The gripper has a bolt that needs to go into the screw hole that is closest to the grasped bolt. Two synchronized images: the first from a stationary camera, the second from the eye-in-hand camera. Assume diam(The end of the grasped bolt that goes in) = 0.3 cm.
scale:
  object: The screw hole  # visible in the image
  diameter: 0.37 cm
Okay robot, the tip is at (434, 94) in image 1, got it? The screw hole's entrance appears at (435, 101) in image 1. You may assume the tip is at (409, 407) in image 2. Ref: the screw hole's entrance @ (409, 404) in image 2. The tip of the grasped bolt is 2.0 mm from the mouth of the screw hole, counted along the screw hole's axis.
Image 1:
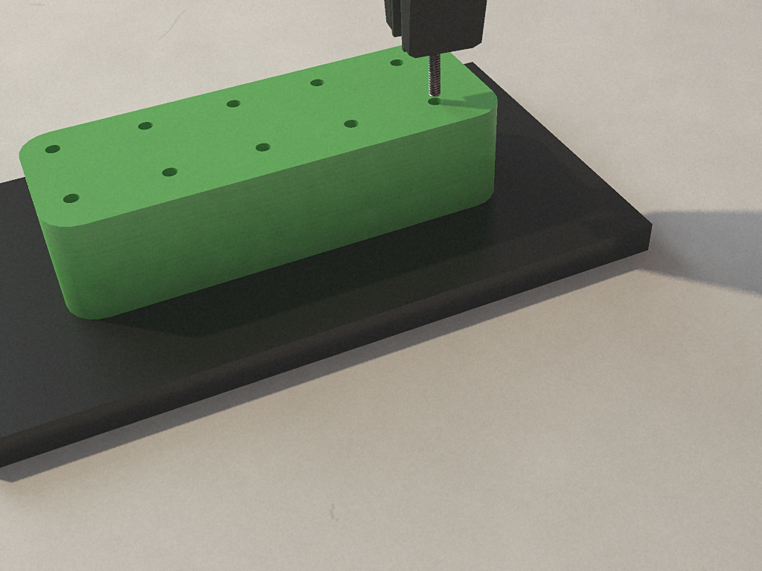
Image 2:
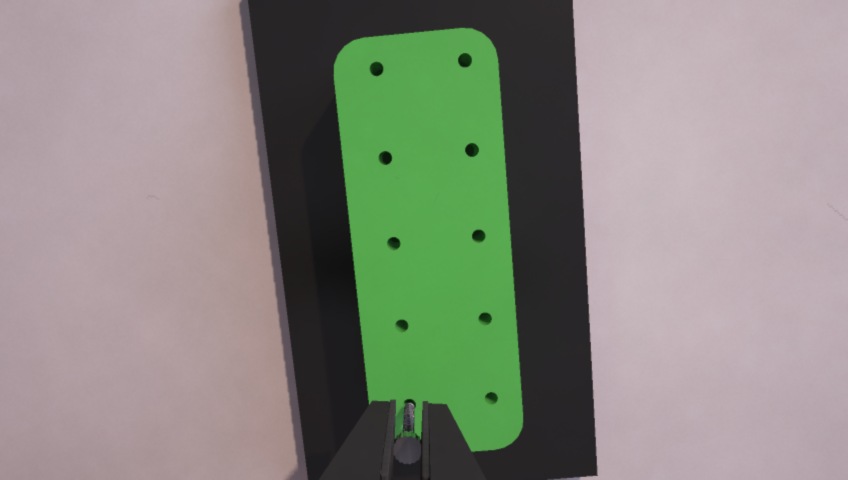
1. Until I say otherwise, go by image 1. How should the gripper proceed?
It's lined up and straight, so guide it straight in.
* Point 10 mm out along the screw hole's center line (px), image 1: (435, 65)
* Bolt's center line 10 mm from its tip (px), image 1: (434, 58)
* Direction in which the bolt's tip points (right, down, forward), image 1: [0.04, 0.76, 0.64]
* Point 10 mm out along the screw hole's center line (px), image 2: (408, 421)
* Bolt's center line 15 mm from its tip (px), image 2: (408, 434)
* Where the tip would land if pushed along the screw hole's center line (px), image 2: (409, 404)
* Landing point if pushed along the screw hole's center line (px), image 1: (434, 101)
